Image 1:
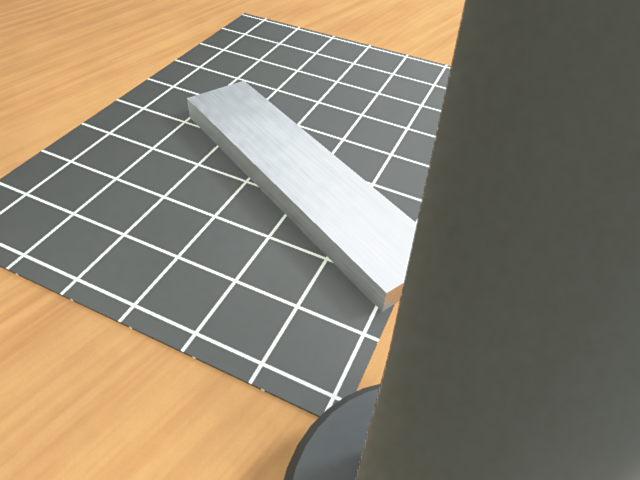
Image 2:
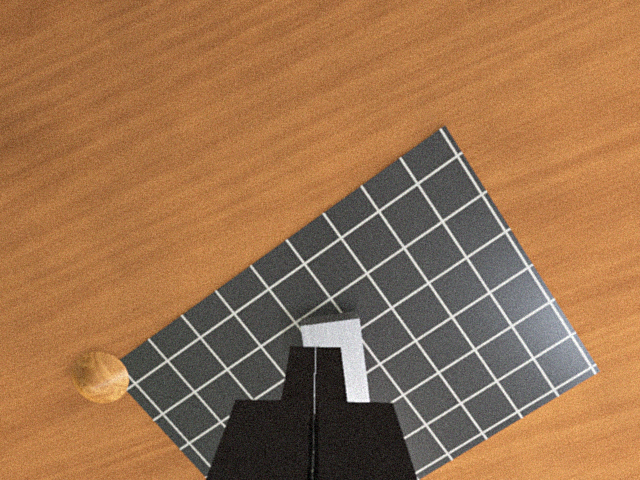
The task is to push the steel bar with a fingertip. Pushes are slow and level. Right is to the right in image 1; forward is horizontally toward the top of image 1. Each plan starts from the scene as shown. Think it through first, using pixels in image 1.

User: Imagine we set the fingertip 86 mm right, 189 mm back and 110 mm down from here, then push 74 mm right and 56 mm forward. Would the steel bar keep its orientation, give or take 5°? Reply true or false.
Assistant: Center of mass: (299, 174)
Path: (317, 325) to (466, 236)
Looking along the push, its line passes 83 mm right of the center of mass.
Pushing on the right turns it counterclockwise.
Answer: false

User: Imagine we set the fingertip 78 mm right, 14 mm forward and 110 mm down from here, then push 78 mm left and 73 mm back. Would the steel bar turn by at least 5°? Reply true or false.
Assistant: Center of mass: (299, 174)
Path: (307, 78) to (172, 134)
Looking along the push, its line passes 76 mm right of the center of mass.
Pushing on the right turns it counterclockwise.
Answer: true

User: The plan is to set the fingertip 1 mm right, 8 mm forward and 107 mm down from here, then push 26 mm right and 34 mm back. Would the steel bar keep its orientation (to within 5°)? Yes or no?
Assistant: Center of mass: (299, 174)
Path: (192, 72) to (223, 100)
Looking along the push, its line passes 1 mm left of the center of mass.
That leaves almost no lever to turn it.
Answer: Yes

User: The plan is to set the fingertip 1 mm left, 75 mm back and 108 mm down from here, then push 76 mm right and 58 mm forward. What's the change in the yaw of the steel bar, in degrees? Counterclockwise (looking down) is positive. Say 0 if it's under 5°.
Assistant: Center of mass: (299, 174)
Path: (163, 147) to (302, 99)
Looking along the push, its line passes 61 mm left of the center of mass.
Pushing on the left turns it clockwise.
Answer: -38

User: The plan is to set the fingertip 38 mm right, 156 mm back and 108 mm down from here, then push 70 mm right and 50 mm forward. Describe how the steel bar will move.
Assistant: Center of mass: (299, 174)
Path: (212, 259) to (361, 193)
Looking along the push, its line passes 30 mm right of the center of mass.
Pushing on the right turns it counterclockwise.
Answer: It slides, and turns counterclockwise by about 30° (seen from above).
